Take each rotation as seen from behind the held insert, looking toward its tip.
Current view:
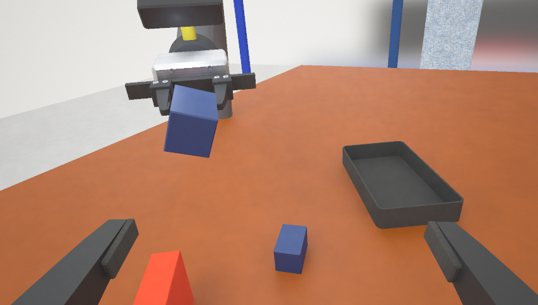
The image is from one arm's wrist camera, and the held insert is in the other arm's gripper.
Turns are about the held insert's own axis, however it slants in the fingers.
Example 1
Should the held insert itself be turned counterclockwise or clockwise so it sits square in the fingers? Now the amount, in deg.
clockwise, 19 degrees

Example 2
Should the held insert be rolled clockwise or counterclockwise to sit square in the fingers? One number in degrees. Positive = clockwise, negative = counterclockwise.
19
